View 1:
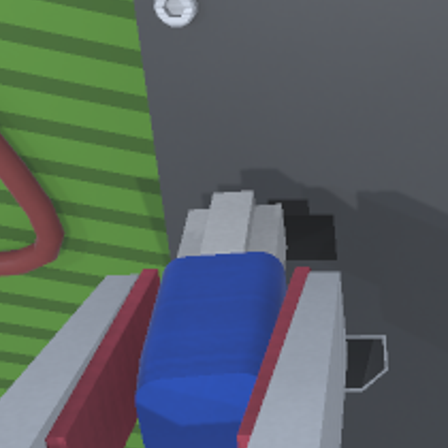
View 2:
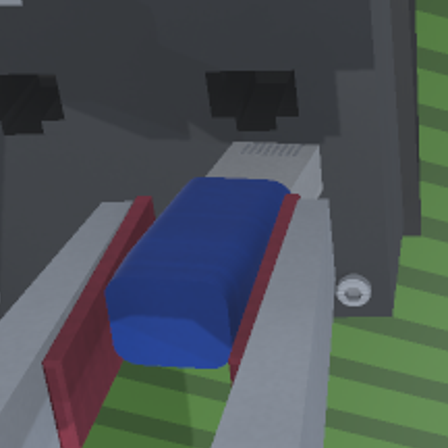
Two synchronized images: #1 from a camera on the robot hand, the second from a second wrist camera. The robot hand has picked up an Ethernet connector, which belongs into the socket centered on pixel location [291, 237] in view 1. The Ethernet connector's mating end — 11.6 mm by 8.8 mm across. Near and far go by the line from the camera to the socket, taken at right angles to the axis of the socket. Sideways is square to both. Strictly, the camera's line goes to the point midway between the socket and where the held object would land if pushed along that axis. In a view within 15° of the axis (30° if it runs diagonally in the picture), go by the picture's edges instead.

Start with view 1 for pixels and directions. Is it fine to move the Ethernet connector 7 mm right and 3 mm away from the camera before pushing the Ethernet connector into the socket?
No. Tilt the Ethernet connector's back end 9 degrees left, pivoting on its leading end. Then make that move, and slide it straight in.
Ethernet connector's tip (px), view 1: (238, 227)
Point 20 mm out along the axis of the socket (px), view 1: (260, 309)
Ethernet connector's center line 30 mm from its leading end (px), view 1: (214, 369)
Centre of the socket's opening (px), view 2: (252, 94)
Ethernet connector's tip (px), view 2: (279, 164)
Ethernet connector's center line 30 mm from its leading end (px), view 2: (197, 282)
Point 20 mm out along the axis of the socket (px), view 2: (222, 168)
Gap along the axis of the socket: 9 mm
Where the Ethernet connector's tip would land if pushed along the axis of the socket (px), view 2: (289, 131)
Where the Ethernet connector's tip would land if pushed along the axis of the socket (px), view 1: (254, 198)
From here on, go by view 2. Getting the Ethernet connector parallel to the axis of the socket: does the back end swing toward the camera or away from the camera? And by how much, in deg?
Away, 2 degrees
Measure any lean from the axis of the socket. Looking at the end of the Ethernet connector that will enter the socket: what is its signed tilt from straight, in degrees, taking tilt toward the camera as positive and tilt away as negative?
-2°
